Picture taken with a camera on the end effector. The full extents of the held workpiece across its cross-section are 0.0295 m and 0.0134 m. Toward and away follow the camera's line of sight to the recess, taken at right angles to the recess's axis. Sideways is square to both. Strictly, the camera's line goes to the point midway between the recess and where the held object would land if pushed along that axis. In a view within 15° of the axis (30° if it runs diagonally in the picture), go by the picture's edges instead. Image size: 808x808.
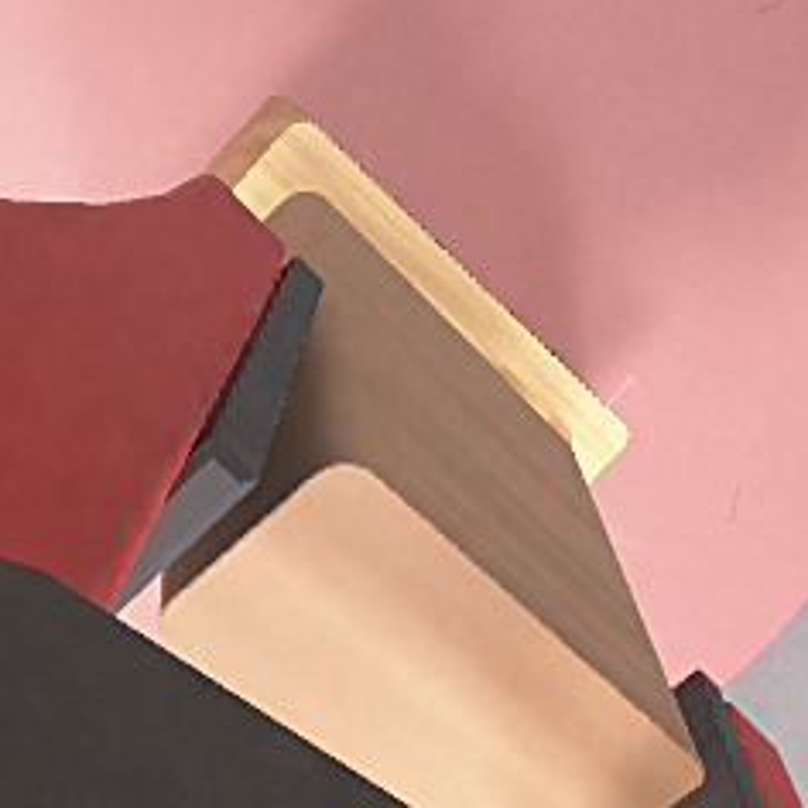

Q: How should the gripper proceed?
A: Swing the held workpiece's tail end 9 degrees right, pivoting on its leading end. Turn it 2 degrees counterclockwise, as seen from its tail end. Move the held workpiece 2 mm away from the camera. Then push it straight in.
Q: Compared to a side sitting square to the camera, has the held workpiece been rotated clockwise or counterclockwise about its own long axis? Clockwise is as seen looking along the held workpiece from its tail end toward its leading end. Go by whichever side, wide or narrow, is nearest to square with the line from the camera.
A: Counterclockwise
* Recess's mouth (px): (388,389)
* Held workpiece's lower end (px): (386,390)
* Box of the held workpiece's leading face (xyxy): [164, 177, 584, 566]
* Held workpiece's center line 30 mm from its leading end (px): (436,634)
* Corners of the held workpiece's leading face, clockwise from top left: (164,313), (306,177), (584,458), (452,566)
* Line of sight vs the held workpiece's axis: 27 degrees
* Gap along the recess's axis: 5 mm
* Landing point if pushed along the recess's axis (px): (371,366)
